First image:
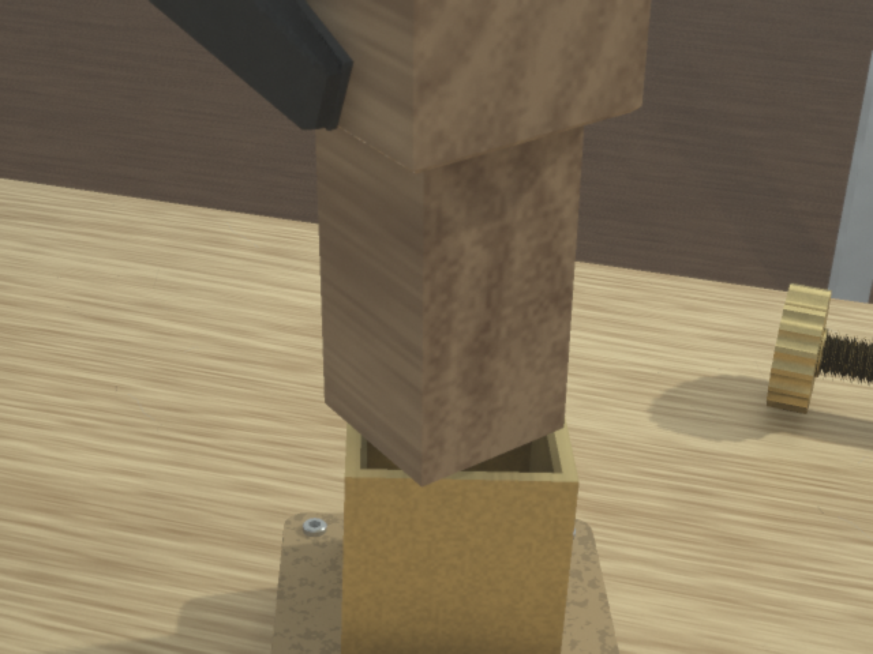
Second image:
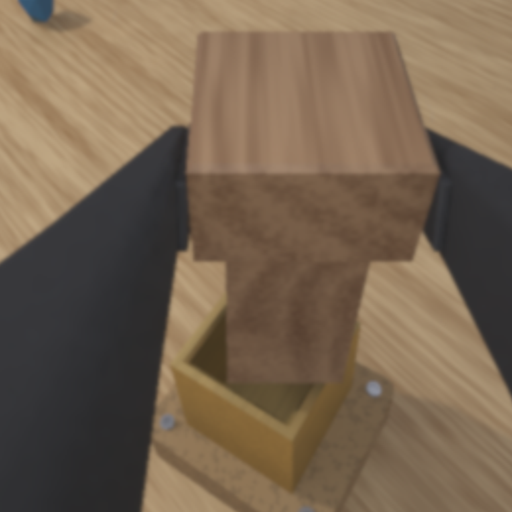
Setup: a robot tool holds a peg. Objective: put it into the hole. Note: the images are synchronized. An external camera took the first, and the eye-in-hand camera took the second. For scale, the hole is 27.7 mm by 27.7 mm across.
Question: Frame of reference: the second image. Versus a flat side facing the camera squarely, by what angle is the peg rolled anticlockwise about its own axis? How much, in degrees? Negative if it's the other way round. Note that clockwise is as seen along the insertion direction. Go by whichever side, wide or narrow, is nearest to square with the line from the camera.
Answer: +8
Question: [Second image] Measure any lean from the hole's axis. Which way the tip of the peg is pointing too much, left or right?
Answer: It points too much to the left.
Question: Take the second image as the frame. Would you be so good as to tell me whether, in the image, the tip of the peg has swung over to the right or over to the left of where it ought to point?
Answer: It has swung 4° over to the left.
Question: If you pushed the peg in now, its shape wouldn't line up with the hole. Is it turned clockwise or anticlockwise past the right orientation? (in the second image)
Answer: It's turned anticlockwise past it.
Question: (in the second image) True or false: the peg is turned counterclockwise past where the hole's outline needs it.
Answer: True
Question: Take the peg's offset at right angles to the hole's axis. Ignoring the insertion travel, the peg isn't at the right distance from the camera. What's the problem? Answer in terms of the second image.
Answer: It's too far from the camera.
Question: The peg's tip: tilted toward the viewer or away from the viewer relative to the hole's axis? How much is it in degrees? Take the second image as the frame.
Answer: 2° toward
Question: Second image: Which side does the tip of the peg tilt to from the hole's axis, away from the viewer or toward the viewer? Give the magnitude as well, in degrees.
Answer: 2° toward
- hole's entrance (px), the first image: [457, 418]
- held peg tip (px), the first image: [442, 415]
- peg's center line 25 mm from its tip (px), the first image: [445, 271]
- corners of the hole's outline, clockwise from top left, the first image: [368, 373], [537, 377], [555, 469], [366, 465]
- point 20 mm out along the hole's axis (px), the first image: [464, 303]
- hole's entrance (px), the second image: [266, 343]
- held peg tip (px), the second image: [281, 332]
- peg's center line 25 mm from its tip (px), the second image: [287, 270]
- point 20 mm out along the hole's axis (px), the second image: [264, 298]
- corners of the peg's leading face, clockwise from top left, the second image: [228, 287], [329, 287], [342, 383], [227, 383]
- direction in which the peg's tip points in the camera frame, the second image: [0.00, 0.72, 0.69]
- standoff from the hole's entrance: 2.5 mm
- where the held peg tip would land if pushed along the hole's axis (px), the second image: [282, 337]
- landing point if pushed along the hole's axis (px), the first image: [442, 429]
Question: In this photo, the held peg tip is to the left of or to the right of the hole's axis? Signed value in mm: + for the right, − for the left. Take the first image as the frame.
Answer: -2.2
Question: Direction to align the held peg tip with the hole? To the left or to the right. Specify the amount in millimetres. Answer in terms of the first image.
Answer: 2.2 mm right
